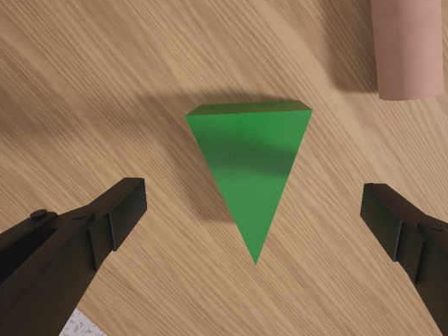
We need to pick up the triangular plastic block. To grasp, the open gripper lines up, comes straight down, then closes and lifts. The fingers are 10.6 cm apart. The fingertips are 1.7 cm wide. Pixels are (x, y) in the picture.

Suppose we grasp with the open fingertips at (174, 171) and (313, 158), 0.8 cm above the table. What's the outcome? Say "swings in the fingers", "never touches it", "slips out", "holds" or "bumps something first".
holds
